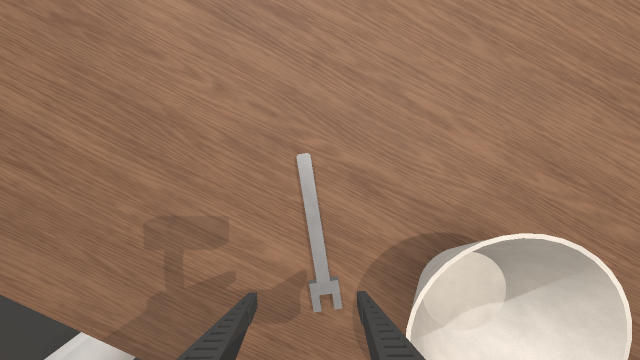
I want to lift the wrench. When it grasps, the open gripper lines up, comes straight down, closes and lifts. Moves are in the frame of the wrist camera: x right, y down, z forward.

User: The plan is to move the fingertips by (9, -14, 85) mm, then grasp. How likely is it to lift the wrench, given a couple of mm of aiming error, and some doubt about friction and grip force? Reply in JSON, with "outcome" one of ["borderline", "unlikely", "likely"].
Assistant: {"outcome": "borderline"}

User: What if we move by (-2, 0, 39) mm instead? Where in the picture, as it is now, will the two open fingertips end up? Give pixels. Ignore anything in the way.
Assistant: (268, 275) and (347, 274)

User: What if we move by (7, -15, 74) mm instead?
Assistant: (285, 245) and (352, 244)

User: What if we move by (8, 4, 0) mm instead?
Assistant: (269, 306) and (369, 305)

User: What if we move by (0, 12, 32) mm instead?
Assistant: (268, 295) and (350, 294)

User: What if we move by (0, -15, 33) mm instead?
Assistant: (268, 258) and (350, 257)

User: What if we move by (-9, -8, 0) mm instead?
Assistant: (242, 287) and (341, 286)

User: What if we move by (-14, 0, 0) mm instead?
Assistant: (234, 299) and (334, 298)
